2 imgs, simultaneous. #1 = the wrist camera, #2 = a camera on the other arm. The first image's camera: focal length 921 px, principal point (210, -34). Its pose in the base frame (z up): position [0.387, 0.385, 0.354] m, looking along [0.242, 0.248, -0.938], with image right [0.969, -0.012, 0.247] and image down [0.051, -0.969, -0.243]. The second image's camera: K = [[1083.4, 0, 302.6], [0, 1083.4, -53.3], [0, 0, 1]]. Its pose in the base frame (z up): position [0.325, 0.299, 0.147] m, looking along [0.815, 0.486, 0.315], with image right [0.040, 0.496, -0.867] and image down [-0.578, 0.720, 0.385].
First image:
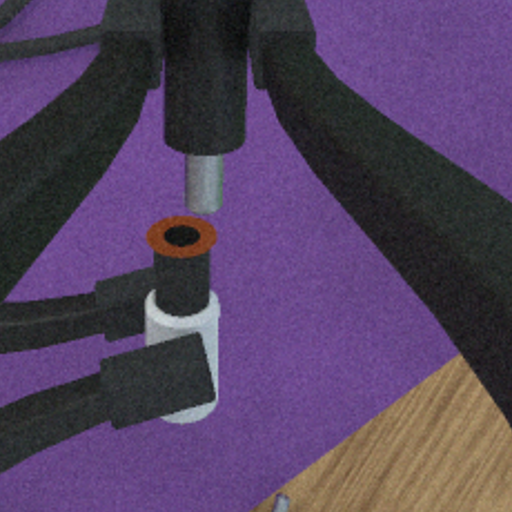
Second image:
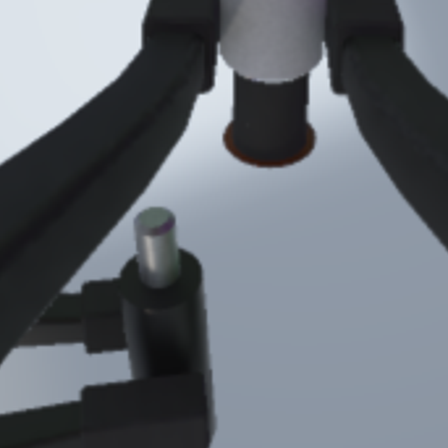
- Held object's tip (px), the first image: (203, 208)
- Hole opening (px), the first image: (181, 236)
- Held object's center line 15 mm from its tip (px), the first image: (204, 110)
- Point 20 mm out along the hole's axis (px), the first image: (181, 125)
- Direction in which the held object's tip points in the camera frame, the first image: [-0.02, 0.97, 0.25]
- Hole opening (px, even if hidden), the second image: (269, 137)
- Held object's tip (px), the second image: (153, 216)
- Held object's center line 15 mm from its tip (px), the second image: (163, 297)
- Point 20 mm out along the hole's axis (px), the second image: (266, 256)
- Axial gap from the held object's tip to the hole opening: 14.4 mm
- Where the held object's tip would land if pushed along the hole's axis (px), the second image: (150, 129)
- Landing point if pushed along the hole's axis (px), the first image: (202, 293)

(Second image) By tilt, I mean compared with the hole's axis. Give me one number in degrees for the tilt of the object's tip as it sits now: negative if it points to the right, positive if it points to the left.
+3°

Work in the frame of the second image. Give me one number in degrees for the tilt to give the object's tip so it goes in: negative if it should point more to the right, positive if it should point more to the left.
-3°

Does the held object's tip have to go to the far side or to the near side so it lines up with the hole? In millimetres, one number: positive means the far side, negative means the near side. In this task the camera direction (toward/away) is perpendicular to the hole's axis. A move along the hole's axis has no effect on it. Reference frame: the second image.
-2.1

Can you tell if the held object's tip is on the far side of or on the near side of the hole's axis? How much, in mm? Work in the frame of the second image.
2.1 mm to the far side

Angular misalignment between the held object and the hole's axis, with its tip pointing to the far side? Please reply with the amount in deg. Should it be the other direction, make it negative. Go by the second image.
-1

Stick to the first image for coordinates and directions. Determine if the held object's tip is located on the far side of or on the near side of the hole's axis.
Near side

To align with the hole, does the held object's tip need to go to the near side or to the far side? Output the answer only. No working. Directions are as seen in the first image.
Far side

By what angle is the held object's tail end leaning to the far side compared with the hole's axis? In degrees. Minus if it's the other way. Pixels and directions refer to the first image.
3

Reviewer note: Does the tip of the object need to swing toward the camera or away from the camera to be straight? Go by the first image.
The tip needs to swing 3° away from the camera.
